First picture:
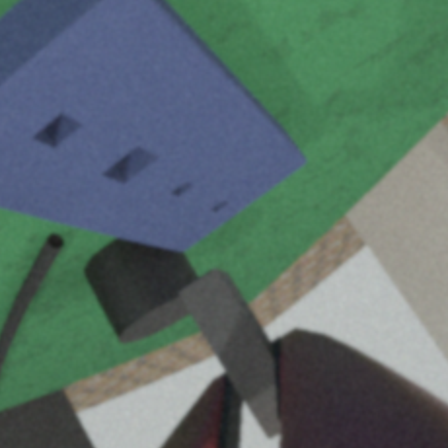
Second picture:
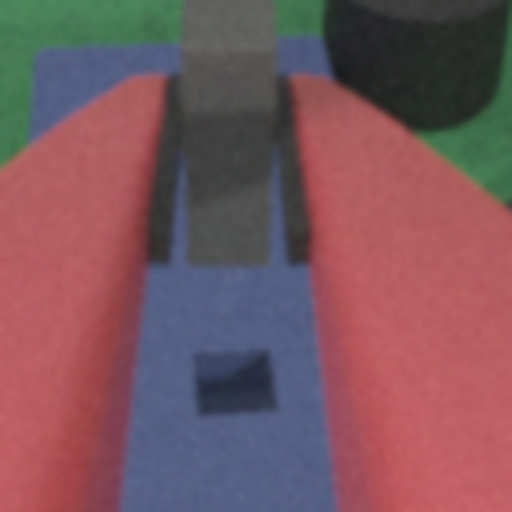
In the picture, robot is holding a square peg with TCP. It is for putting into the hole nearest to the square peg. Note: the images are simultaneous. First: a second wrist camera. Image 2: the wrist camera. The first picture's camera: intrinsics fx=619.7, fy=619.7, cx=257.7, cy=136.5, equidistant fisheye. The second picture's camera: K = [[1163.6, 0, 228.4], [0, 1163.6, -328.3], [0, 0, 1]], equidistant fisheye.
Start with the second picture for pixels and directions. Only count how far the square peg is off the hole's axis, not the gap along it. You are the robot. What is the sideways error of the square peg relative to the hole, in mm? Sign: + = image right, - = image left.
-0.8 mm
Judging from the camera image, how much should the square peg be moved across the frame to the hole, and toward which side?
0.8 mm toward the right
